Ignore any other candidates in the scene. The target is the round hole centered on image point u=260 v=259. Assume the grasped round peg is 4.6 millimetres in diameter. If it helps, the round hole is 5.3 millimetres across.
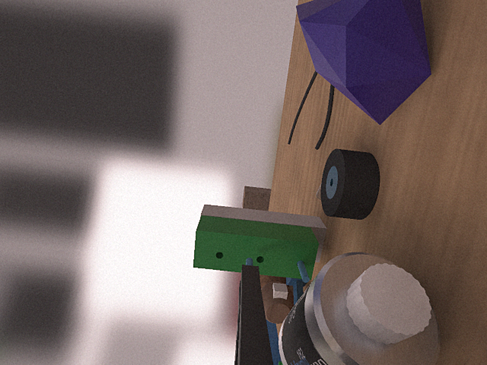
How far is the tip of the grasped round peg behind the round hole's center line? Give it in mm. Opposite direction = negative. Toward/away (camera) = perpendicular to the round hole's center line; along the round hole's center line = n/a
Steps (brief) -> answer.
Leading end at (249, 260), round hole at (260, 259)
Gap along the axis ≈ 12.2 mm
Pushed straight in, it lands at (249, 251)
Its miss has a component of 8.8 px toward the viewer
Scale that way ≈ 1.27 px/mm
Offset = 8.8 / 1.27 = 6.9 mm
Answer: -6.9
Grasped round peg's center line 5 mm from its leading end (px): (249, 264)
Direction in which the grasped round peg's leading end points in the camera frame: [0.03, -0.14, 0.99]
